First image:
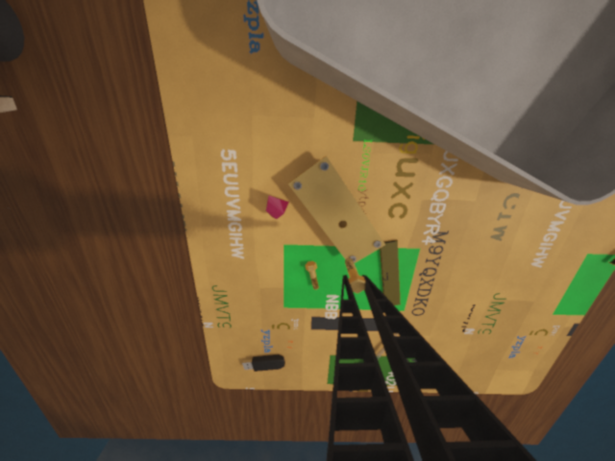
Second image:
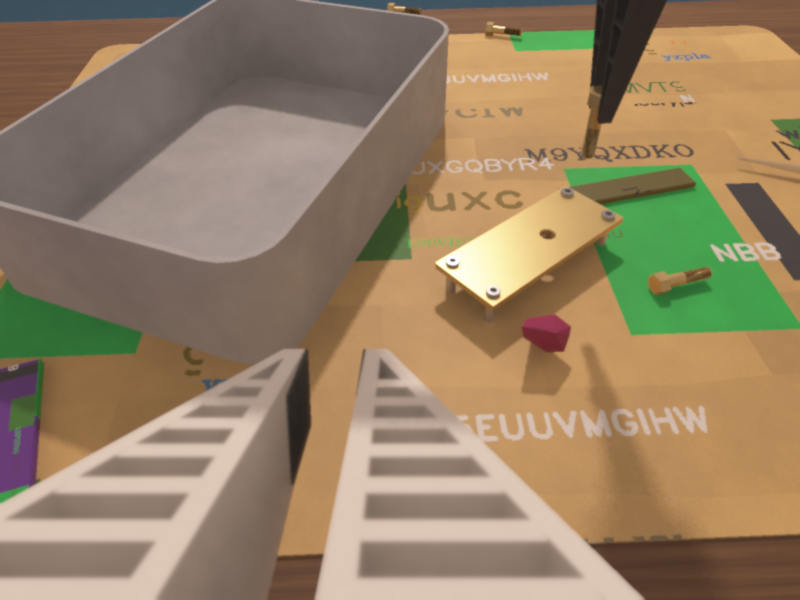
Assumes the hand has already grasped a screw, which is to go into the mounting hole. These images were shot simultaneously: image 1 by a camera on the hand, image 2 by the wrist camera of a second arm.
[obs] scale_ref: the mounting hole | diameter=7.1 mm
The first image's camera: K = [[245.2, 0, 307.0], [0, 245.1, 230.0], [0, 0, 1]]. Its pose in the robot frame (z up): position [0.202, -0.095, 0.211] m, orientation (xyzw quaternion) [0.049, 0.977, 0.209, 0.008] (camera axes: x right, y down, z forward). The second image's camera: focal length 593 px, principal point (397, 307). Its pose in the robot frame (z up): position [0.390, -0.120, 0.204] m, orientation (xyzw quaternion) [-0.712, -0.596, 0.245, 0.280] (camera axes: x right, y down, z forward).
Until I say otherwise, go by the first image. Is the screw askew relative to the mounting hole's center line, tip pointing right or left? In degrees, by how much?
Left, 1 degree
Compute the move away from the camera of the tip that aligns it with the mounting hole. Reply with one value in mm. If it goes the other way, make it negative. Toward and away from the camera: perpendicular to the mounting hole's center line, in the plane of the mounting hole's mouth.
-8.6
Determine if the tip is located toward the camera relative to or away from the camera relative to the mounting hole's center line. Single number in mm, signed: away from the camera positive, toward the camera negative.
8.6
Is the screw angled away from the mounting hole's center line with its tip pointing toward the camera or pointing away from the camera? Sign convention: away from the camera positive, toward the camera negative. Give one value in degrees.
-1
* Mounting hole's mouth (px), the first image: (342, 224)
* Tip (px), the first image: (348, 261)
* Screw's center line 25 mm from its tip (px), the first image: (356, 282)
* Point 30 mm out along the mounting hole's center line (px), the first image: (348, 240)
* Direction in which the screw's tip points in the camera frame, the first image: [-0.03, -0.41, 0.91]
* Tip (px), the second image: (586, 155)
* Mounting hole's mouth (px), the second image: (547, 234)
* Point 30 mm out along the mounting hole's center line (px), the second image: (558, 182)
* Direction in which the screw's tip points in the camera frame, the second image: [0.01, 0.71, 0.70]
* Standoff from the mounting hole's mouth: 44.0 mm
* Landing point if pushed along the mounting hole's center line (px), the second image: (567, 234)
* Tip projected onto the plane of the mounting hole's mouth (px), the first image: (340, 234)
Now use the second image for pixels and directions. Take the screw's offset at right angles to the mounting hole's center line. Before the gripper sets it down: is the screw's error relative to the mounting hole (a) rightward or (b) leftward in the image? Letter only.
a
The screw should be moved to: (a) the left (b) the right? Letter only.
a
